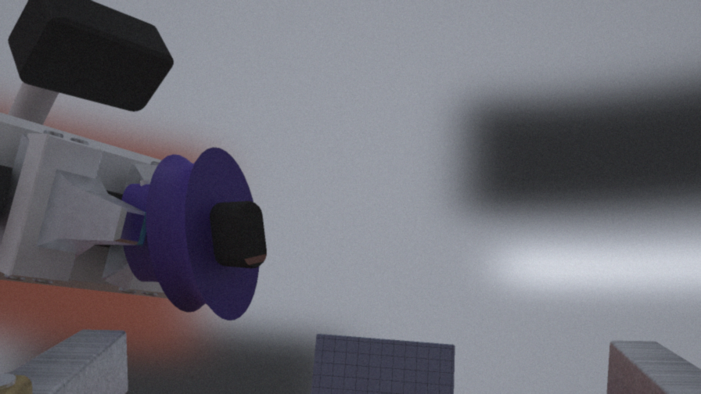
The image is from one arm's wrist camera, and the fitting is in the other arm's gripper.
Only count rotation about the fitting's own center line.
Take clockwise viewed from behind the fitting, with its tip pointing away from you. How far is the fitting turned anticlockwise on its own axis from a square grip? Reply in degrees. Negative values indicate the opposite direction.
-19

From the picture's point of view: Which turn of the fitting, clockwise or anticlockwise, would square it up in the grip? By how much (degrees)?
clockwise, 19 degrees
